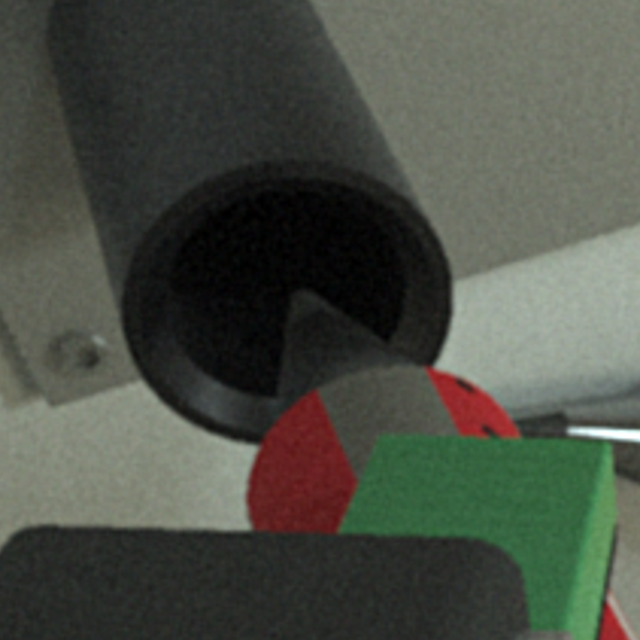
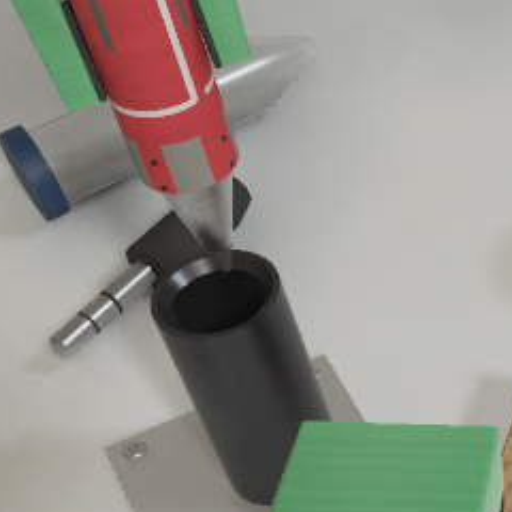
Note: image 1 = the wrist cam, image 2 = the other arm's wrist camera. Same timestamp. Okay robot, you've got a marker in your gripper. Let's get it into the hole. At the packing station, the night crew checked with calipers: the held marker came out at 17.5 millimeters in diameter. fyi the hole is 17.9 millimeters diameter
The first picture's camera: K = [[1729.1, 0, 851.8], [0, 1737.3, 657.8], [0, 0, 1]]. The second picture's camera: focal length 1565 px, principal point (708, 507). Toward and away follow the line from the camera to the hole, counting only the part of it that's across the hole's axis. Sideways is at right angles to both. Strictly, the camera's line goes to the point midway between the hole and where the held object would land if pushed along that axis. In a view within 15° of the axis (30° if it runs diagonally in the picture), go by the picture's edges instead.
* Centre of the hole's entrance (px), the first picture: (294, 311)
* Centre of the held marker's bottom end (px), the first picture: (303, 301)
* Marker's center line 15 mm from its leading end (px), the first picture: (352, 407)
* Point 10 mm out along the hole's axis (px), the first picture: (322, 381)
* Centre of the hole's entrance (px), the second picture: (215, 293)
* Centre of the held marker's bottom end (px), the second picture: (226, 268)
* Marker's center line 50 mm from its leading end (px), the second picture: (144, 37)
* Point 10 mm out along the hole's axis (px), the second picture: (198, 253)
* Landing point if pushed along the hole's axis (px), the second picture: (234, 288)
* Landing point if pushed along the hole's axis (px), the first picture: (289, 267)
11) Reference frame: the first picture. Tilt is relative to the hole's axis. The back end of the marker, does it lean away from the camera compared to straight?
No
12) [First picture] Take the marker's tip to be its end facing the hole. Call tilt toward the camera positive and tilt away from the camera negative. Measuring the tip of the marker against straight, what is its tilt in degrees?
-2°
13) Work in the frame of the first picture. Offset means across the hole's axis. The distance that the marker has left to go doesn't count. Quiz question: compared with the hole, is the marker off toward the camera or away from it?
Toward it
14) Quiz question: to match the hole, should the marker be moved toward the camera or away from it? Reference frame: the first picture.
Away from it
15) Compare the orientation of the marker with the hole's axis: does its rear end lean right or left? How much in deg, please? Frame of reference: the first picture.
Right, 1°
